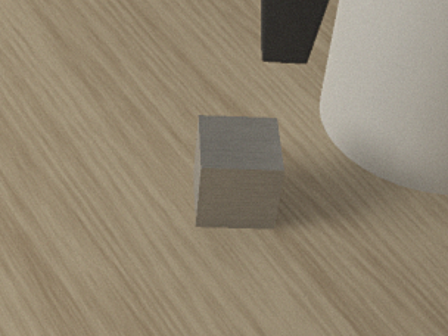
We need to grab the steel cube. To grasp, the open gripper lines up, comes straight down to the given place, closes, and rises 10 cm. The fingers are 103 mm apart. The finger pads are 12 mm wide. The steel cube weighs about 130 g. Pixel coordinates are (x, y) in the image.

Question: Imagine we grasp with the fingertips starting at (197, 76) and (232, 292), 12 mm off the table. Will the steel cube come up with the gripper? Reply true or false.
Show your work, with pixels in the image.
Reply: Way in: clear.
The fingers overlap it by 13 mm from their tips.
Width at the pads: 25 mm
Once gripped, the pads press on it head-on.
Weight: about 130 g
Center of mass: (236, 172), 9 mm horizontally from the middle of where it's gripped
The pads can hold that.
Answer: true
